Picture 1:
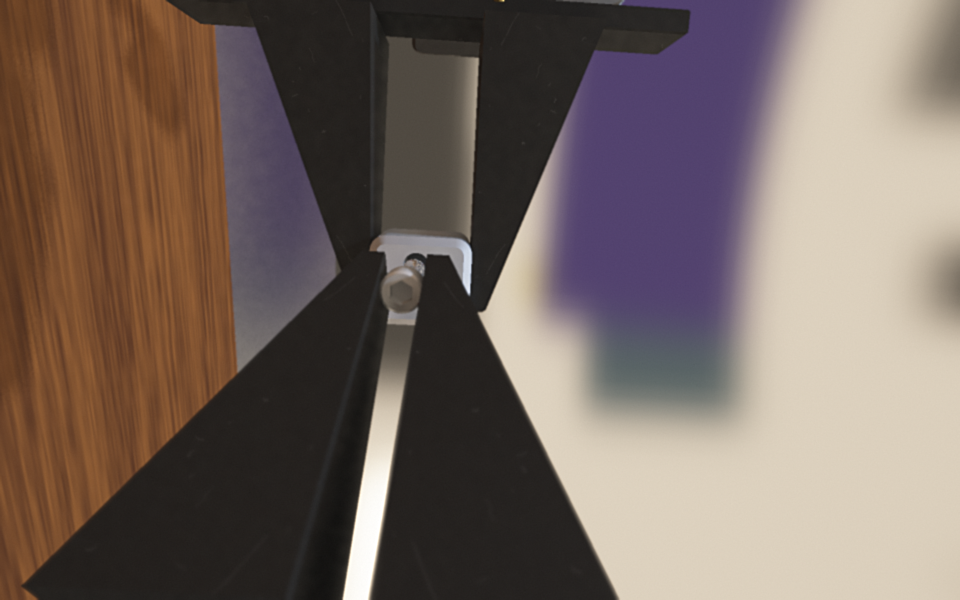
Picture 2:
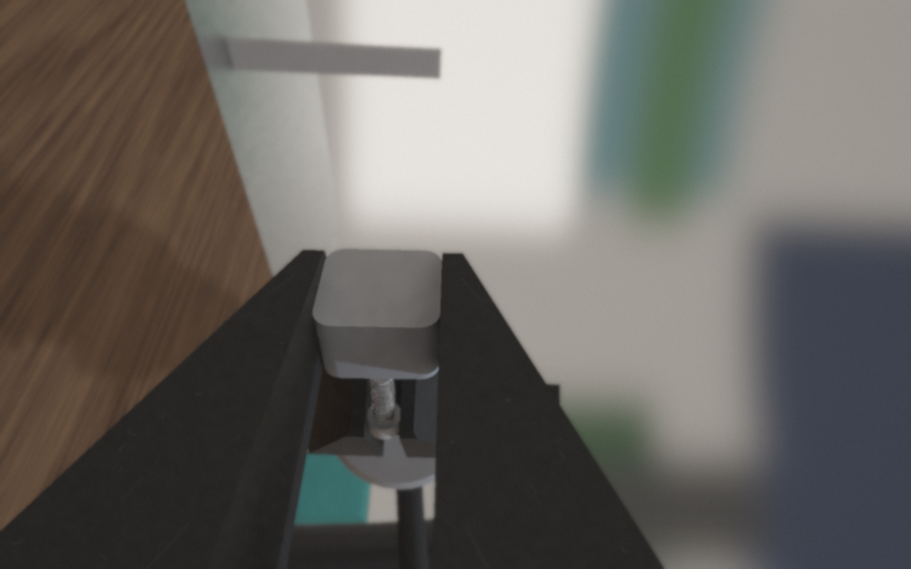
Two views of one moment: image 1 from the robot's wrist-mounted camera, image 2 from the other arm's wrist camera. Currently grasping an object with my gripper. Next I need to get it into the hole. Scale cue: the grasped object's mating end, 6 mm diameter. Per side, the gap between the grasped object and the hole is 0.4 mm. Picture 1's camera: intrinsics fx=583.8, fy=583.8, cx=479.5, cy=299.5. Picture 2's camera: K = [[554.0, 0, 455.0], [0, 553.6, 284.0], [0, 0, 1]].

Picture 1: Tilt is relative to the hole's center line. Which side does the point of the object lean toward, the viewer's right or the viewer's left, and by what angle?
The viewer's right, 2°

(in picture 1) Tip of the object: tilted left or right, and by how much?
Right by 2°

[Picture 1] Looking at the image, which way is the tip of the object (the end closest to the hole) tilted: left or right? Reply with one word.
right
